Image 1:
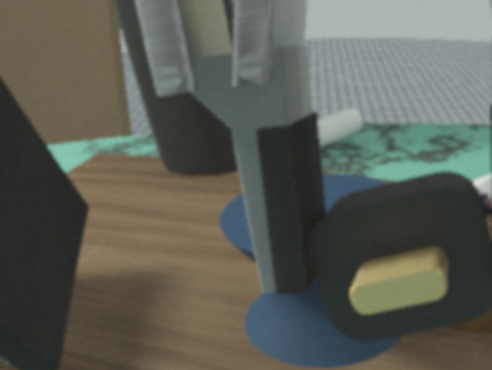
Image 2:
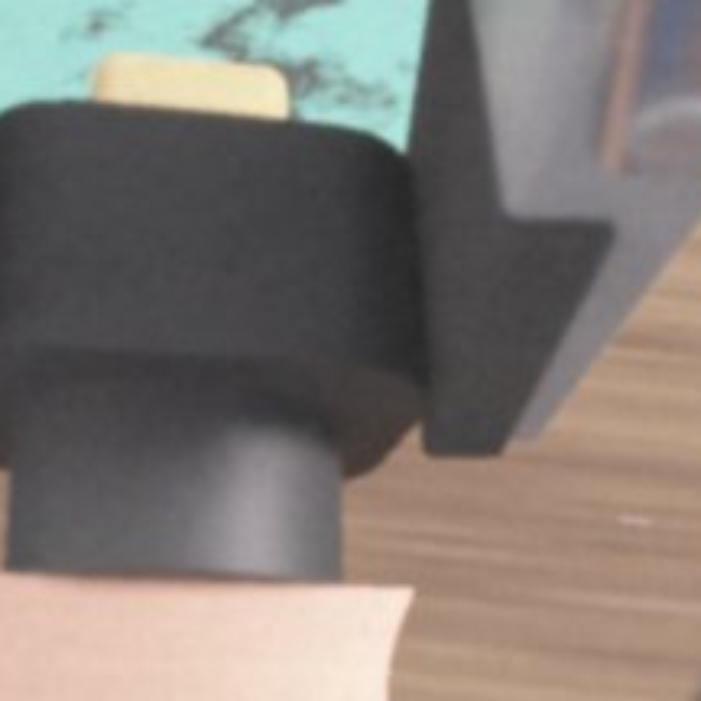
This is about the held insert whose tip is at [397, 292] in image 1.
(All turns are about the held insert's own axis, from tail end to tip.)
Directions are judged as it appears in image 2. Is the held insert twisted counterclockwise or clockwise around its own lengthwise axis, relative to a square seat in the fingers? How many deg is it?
clockwise, 12°
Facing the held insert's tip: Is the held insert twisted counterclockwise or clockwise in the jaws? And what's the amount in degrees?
counterclockwise, 12°
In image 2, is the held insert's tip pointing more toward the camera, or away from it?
away
